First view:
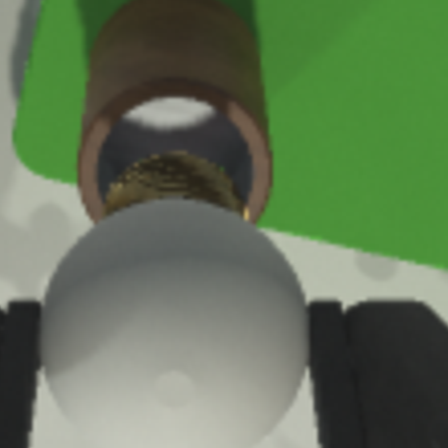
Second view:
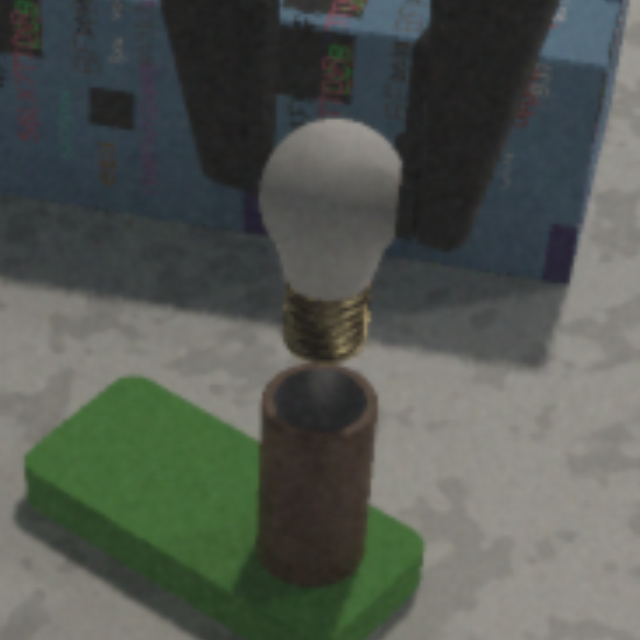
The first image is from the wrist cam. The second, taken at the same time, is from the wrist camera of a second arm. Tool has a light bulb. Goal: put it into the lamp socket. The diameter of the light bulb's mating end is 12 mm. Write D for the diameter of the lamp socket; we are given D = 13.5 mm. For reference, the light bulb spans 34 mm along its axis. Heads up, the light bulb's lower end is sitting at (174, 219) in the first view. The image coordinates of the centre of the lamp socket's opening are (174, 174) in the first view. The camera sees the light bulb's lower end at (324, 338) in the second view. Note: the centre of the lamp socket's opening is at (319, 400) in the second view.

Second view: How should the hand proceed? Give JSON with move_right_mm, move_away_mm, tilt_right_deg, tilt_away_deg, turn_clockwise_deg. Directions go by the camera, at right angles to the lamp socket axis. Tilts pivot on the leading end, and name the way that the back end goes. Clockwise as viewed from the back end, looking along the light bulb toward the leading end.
{"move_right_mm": 0.0, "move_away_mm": 0.1, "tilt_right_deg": 0, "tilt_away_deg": 0, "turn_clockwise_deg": 0}
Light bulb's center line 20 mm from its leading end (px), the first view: (174, 311)
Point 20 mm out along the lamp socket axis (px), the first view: (174, 256)
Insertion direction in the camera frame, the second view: [0.02, 0.62, 0.78]
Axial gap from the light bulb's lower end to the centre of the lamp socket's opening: 11.6 mm
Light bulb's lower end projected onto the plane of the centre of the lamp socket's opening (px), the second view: (320, 400)
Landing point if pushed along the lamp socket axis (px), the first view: (174, 173)
